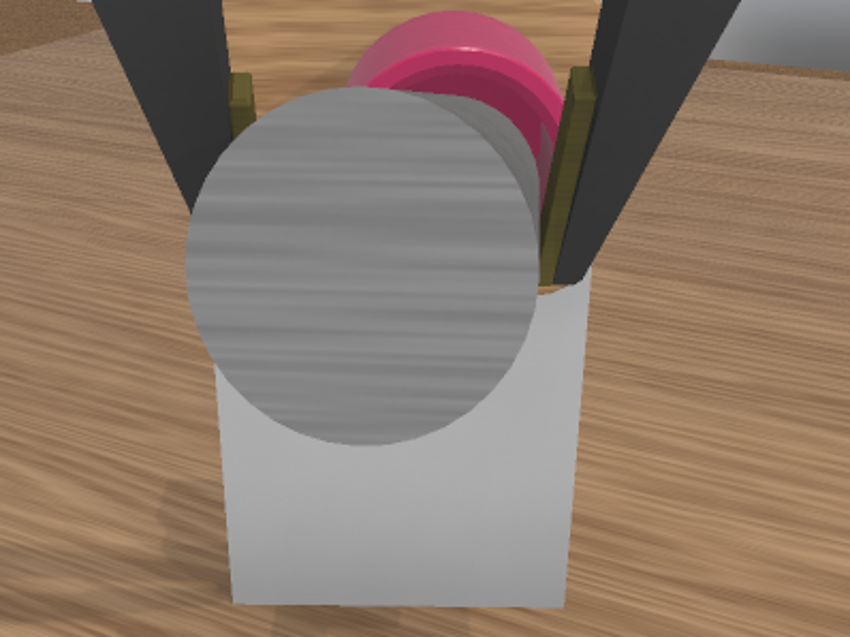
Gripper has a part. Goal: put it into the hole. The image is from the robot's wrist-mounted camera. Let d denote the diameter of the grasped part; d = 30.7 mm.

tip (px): (445, 192)
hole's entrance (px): (455, 179)
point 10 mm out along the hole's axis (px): (457, 197)
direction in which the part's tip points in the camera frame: [0.13, -0.27, 0.95]
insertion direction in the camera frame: [0.03, -0.49, 0.87]
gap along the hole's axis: 14.6 mm
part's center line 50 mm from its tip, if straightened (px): (453, 309)
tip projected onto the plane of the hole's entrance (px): (443, 167)
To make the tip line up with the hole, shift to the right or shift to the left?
right
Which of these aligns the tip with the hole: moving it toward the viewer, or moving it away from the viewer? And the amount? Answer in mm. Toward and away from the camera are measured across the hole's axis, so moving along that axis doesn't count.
away, 2.5 mm
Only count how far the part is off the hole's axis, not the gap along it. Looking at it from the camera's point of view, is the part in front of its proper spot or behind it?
front
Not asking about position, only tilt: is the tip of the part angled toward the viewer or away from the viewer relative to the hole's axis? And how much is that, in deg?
away, 14 deg
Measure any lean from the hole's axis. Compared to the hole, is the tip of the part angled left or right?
Right.
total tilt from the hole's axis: 14 deg
